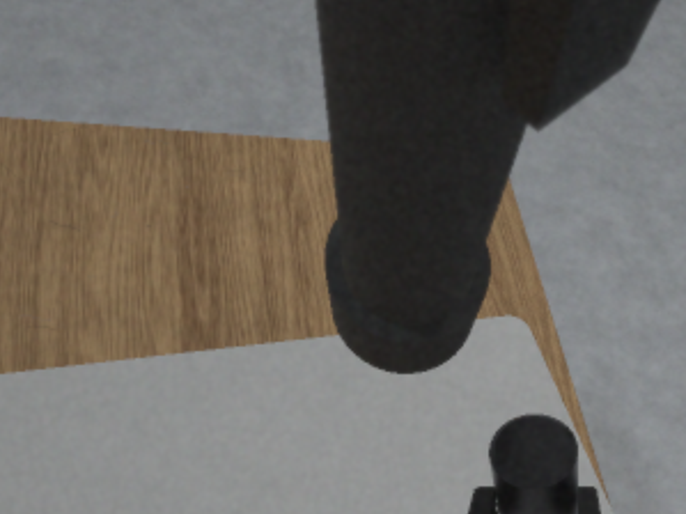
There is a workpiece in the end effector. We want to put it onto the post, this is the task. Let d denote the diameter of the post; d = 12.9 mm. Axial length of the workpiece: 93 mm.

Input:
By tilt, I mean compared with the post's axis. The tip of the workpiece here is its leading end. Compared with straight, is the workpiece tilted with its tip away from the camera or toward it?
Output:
It's tilted with its tip away from the camera.
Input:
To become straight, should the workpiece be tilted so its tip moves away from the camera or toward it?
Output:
It should be tilted so its tip moves toward the camera.
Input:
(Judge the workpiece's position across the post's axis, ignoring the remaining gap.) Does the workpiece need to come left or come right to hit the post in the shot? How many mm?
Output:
Right, 15 mm
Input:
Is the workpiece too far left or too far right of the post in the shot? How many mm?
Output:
Left, 15 mm
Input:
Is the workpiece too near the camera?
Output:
No
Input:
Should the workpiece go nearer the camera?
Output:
Yes
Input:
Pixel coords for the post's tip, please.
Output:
x=533, y=446
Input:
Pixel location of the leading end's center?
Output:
x=404, y=305
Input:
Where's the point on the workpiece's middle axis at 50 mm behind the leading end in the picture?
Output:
x=422, y=152
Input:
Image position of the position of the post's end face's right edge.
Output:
x=570, y=440
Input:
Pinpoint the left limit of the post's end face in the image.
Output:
x=495, y=453
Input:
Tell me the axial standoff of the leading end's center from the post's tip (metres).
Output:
0.006 m
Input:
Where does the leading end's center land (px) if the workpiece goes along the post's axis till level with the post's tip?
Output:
x=411, y=333
